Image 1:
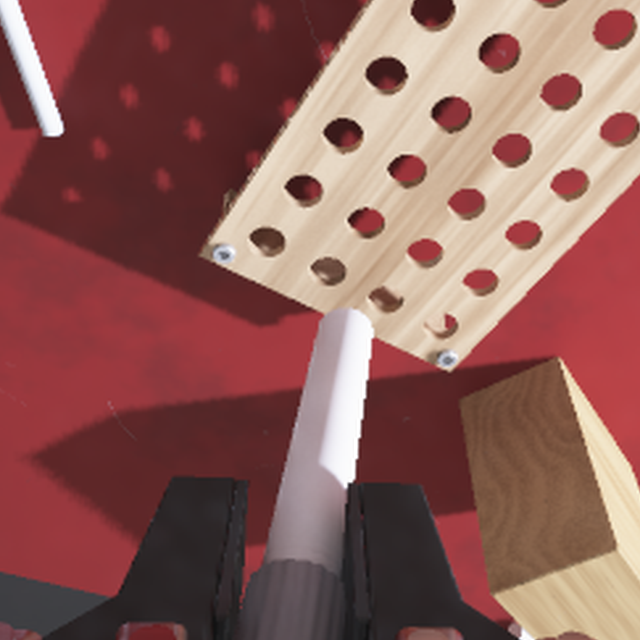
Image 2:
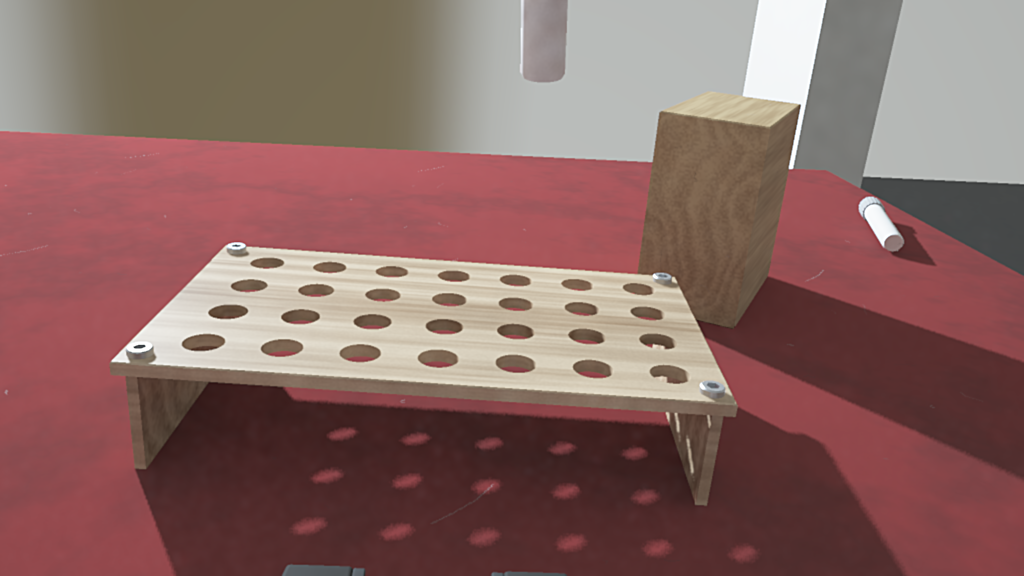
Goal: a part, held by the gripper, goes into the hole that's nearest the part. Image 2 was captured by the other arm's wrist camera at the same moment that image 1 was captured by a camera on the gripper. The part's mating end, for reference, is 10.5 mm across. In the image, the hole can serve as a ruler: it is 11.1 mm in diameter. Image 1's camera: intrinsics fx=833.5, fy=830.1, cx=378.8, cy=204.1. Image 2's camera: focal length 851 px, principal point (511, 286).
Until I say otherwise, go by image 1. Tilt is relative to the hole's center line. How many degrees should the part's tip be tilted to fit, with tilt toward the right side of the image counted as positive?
-6°
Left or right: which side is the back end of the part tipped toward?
Left
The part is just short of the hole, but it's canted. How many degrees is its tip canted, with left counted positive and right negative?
-6°
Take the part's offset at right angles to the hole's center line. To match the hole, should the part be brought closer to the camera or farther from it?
Closer
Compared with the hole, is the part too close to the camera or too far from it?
Too far
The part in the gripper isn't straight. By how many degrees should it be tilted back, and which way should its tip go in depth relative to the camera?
8°, tip toward the camera
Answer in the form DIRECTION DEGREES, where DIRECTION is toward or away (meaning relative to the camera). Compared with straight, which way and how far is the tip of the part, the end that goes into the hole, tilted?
away 8
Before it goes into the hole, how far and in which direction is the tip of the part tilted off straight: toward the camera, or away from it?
8° away from the camera
